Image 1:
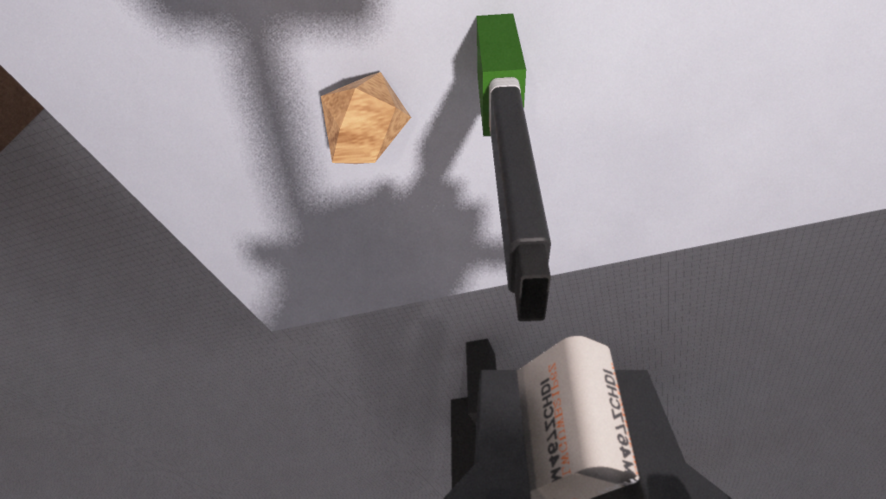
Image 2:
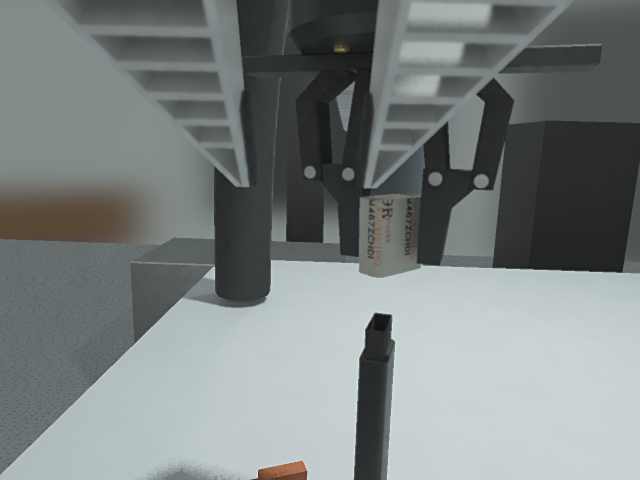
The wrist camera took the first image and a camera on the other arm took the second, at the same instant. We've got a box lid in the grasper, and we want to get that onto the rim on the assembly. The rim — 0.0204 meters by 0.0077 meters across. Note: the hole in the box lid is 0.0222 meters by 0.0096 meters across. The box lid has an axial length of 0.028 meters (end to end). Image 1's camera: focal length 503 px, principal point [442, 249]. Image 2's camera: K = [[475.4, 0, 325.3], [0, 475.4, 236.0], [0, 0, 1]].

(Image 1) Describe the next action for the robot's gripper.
Roll the box lid 35° anticlockwise, as seen from its tail end. Move the box lid 3.2 mm to the left and 1.2 mm away from the viewer. Then guide it straight on.
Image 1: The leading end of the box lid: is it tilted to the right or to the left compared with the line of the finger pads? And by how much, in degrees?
1° right
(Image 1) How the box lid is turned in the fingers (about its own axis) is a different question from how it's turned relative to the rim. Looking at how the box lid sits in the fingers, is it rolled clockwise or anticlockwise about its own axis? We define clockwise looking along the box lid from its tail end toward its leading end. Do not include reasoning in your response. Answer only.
Clockwise
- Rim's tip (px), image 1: [533, 299]
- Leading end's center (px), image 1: [557, 364]
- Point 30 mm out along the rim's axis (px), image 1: [549, 403]
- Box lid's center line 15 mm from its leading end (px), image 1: [566, 425]
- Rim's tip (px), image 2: [379, 322]
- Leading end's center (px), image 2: [390, 269]
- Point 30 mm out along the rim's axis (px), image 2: [383, 247]
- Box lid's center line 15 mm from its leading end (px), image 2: [391, 231]
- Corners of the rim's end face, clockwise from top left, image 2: [374, 312], [393, 314], [385, 333], [364, 330]
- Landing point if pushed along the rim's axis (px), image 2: [387, 321]
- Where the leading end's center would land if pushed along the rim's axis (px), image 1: [545, 294]
